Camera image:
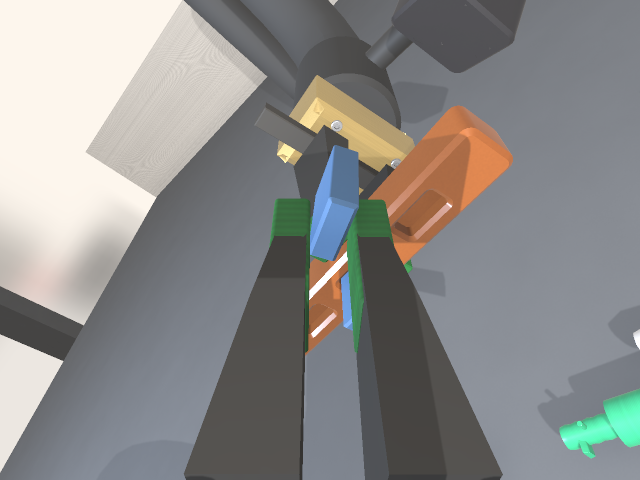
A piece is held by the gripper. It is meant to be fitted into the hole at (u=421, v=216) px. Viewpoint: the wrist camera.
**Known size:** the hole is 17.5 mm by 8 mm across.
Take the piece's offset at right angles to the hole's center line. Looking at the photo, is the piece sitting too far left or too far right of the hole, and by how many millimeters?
Too far left, 20.7 mm
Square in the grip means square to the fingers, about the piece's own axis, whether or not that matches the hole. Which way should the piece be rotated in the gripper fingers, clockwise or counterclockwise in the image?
Counterclockwise
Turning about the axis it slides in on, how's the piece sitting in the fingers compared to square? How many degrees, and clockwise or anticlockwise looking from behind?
16 degrees clockwise
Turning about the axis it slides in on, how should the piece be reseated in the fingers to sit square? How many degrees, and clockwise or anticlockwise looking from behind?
16 degrees anticlockwise
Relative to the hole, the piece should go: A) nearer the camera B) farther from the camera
B
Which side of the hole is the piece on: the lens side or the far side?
the lens side
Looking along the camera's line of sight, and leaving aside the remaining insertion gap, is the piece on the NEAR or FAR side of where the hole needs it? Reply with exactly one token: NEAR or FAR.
NEAR
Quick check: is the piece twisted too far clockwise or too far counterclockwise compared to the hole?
counterclockwise
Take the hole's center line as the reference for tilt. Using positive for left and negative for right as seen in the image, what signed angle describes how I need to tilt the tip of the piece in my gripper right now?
3°
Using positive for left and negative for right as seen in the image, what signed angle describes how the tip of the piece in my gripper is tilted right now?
-3°
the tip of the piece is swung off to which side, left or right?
right
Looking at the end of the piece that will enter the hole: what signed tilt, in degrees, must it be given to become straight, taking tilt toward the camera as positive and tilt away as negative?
4°
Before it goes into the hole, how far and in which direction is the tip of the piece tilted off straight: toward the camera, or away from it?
4° away from the camera
